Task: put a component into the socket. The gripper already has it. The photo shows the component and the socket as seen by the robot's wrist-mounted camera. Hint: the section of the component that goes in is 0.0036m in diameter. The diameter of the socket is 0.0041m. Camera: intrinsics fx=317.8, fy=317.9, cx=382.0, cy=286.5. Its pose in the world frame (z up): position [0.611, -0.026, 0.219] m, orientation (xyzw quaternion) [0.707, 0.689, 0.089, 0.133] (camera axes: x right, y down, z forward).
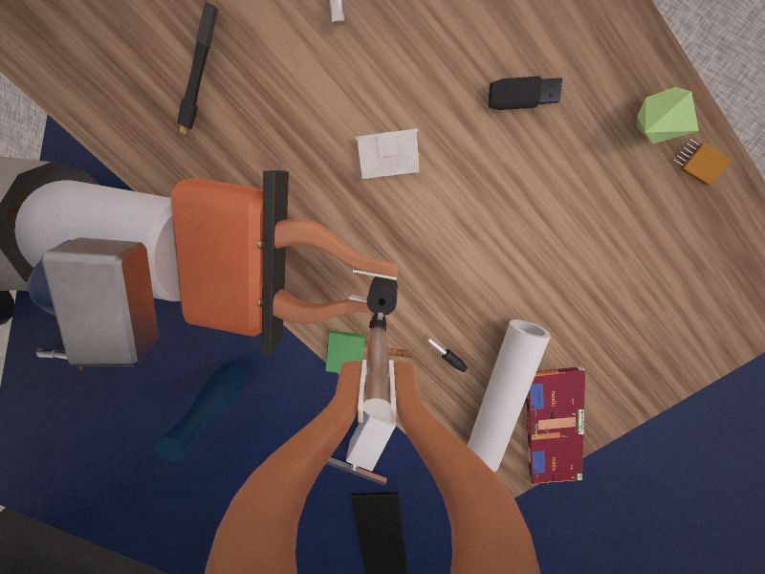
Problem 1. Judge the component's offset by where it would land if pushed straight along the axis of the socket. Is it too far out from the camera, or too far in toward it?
Too far in toward the camera, 1.2 mm.
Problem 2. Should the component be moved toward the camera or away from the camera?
away from the camera
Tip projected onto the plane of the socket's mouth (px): (381,299)
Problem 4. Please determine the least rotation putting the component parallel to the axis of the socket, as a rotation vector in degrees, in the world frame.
[4, 2, 0]
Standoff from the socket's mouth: 18.0 mm
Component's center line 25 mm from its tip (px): (378,342)
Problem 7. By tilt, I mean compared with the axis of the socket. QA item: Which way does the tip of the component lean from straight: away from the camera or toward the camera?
The tip leans 3° away from the camera.
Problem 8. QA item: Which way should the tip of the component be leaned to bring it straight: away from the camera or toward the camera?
The tip should be leaned 3° toward the camera.
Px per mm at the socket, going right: 1.9
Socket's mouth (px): (381,302)
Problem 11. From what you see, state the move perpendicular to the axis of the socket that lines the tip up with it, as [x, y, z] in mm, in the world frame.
[1.3, -0.1, -0.1]
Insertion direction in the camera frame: [0.07, -0.37, 0.93]
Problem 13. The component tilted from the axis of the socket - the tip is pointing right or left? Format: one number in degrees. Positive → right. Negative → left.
-4
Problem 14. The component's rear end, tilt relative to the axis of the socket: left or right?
Right
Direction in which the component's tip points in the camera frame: [0.00, -0.33, 0.94]
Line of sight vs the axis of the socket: 25 deg
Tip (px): (378,315)
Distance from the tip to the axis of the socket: 1.3 mm
